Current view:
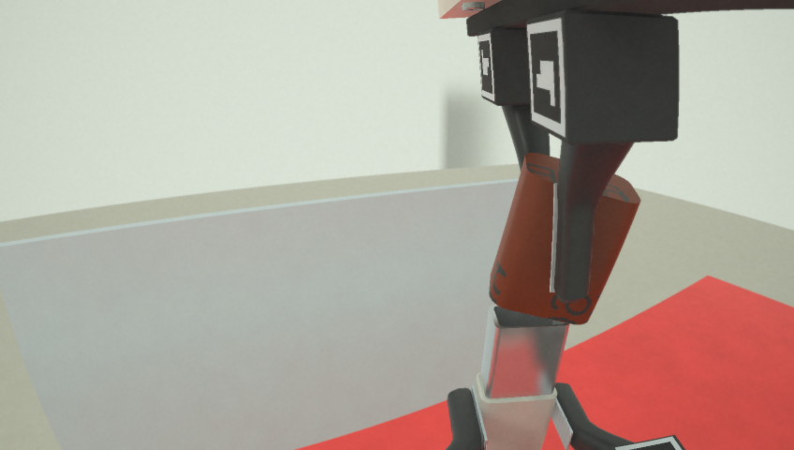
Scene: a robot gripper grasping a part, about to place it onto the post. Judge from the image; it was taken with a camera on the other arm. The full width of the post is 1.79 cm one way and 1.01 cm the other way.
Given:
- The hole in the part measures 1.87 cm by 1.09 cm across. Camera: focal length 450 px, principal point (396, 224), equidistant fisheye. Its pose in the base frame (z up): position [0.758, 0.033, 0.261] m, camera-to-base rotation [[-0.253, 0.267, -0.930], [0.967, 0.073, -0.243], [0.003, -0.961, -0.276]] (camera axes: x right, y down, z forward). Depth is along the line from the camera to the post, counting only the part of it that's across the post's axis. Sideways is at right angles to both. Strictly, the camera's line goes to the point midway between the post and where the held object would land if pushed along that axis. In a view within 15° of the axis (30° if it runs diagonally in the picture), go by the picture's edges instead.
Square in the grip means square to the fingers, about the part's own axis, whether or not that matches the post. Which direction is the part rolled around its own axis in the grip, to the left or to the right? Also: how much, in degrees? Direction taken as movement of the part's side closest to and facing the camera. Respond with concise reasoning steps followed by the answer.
Across its leading end, its midline runs from (489, 284) to (586, 307)
Square in the fingers, that would run from (489, 290) to (584, 300)
So it's rolled about 12° to the left
Answer: Left, 12°

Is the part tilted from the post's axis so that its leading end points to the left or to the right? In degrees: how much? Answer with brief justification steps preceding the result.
Leading end at (539, 296)
10 mm back along its center line: (553, 259)
If it were straight, that would be at (545, 256)
The difference has a component of 8.4 px to the right
At about 4.54 px/mm, that's 8.4 / 4.54 = 1.9 mm
Its back end leans asin(1.9 / 10) = 11° that way, so its leading end points to the left
Answer: Left, 11°

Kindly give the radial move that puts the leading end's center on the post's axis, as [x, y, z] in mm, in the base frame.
[0.5, -1.6, 0.0]

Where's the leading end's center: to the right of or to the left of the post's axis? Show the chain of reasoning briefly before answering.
Leading end at (539, 296), post at (529, 315)
Gap along the axis ≈ 4.9 mm
Pushed straight on, it lands at (536, 314)
Its miss has a component of 6.8 px to the right
Scale that way ≈ 4.26 px/mm
Offset = 6.8 / 4.26 = 1.6 mm
Answer: Right

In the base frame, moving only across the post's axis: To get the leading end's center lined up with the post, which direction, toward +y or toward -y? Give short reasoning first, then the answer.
Move to the right ≈ -1.6 mm, along [0.10, 1.00, -0.03]
Move away from the viewer ≈ -0.6 mm, along [-0.99, 0.10, 0.09]
y: -1.6 × 1.0 + -0.6 × 0.1 = -1.7 mm
Answer: -y

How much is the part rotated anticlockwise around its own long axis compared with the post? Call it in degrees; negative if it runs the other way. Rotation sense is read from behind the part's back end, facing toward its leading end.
-12

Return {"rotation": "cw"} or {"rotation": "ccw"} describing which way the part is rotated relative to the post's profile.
{"rotation": "cw"}

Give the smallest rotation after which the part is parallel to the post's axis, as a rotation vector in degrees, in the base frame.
[10, -6, -1]

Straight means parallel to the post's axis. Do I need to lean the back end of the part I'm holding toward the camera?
No.

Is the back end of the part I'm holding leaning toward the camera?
Yes.

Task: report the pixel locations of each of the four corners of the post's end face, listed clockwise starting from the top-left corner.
(487, 304), (558, 302), (571, 325), (495, 328)

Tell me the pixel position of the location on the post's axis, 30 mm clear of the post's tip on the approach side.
(546, 189)
